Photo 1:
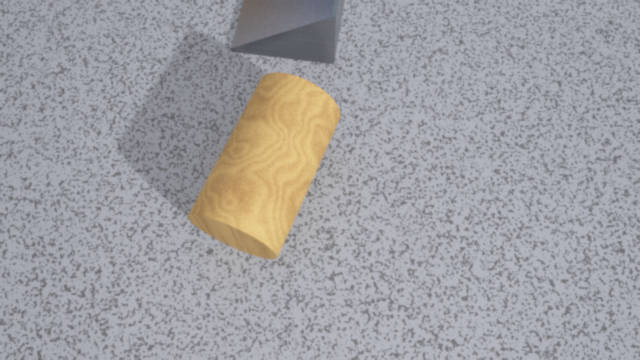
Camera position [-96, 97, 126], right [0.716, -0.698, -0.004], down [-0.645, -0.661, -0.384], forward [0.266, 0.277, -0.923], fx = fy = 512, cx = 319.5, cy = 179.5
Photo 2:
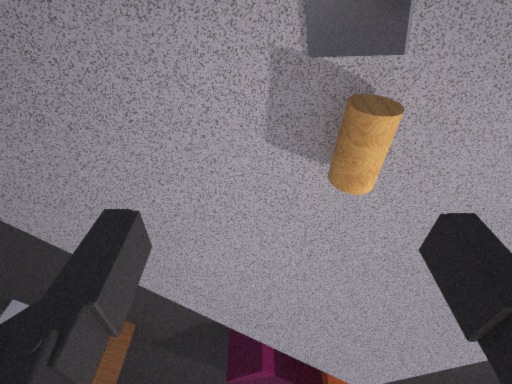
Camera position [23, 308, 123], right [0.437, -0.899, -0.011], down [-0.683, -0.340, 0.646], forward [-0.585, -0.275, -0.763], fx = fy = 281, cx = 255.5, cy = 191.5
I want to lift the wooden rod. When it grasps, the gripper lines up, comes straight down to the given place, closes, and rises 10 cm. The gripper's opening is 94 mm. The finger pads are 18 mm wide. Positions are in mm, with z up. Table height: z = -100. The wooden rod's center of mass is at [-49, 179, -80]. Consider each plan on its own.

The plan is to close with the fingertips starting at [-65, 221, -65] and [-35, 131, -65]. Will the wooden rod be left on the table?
Yes.

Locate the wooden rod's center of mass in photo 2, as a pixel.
[361, 145]

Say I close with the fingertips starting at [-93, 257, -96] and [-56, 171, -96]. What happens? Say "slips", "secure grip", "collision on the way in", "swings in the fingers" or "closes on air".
collision on the way in

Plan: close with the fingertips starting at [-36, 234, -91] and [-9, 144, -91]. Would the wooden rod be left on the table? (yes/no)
no

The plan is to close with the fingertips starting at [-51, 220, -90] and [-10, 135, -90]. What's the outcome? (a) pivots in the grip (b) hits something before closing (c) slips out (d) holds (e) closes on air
d

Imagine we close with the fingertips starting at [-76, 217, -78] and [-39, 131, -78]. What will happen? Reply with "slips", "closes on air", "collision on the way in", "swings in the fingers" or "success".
success

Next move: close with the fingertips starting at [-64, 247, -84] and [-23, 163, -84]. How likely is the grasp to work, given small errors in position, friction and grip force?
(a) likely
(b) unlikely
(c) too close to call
a

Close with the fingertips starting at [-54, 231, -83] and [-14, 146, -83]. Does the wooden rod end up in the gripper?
Yes

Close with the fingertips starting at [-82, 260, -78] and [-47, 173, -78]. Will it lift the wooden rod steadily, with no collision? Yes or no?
No

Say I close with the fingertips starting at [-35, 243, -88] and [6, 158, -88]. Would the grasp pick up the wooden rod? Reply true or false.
true
